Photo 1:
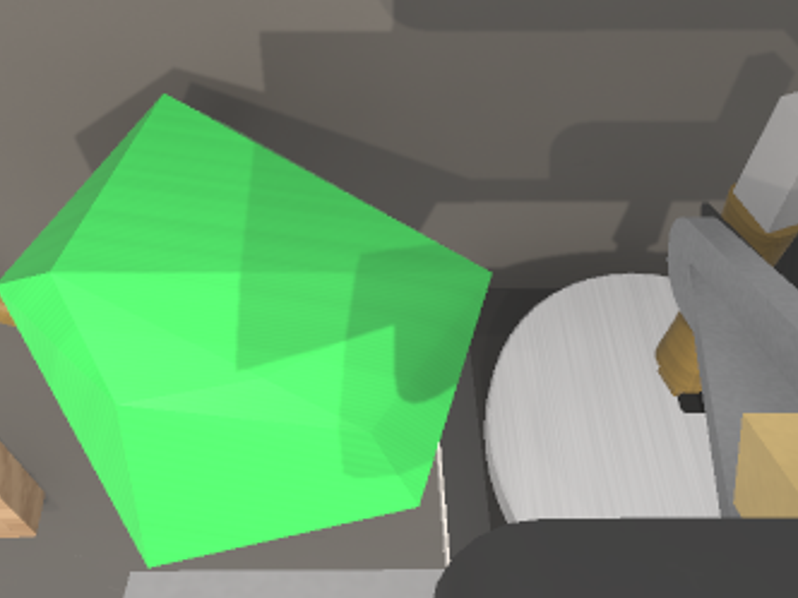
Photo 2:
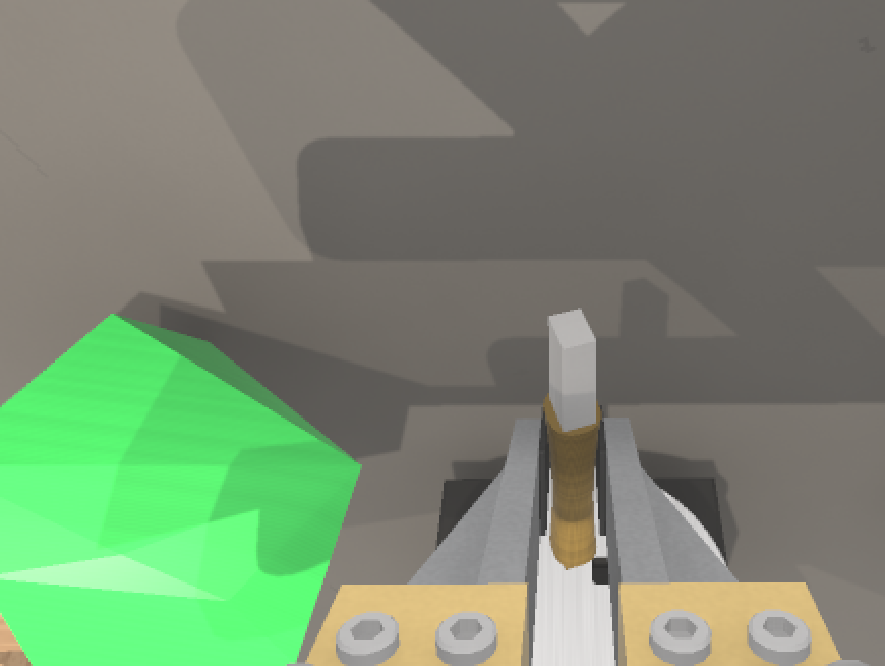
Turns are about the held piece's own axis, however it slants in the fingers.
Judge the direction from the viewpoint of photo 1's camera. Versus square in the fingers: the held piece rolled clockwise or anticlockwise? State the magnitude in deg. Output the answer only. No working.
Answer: 19 deg anticlockwise

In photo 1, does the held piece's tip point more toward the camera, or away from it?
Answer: Away

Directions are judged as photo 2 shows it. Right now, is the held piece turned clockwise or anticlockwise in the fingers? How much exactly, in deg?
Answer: 19 deg anticlockwise

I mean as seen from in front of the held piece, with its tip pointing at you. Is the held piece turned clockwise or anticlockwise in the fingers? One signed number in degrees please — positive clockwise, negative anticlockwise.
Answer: 19
